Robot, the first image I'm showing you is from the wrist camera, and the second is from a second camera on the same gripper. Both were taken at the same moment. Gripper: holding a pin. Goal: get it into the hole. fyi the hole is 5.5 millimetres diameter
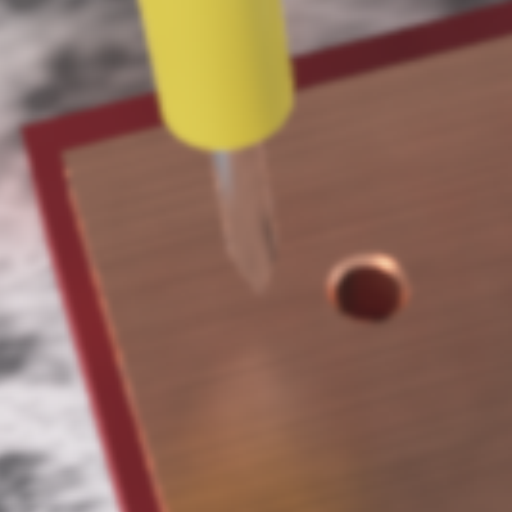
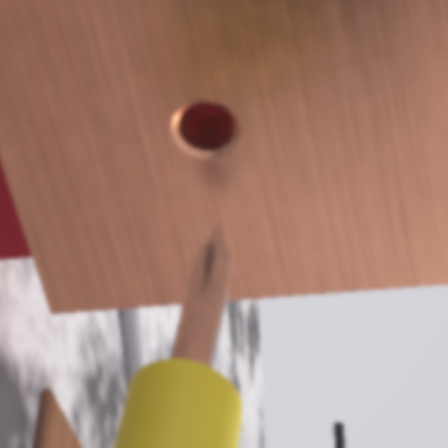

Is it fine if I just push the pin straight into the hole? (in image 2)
No. Tilt the pin's rear end 3° right and 4° to the near side, pivoting on its tip. Shift the pin 2.6 mm left and 8.5 mm to the near side. Then slide it straight in.
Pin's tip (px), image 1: [260, 292]
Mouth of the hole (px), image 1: [368, 288]
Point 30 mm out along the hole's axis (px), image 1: [370, 47]
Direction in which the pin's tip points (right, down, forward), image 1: [0.13, 0.69, 0.71]
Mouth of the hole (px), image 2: [205, 130]
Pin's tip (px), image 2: [219, 225]
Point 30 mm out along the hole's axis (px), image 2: [173, 332]
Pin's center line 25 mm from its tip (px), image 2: [181, 419]
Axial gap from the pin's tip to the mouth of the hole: 3.4 mm
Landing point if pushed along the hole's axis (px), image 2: [222, 206]
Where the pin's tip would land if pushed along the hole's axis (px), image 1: [262, 315]
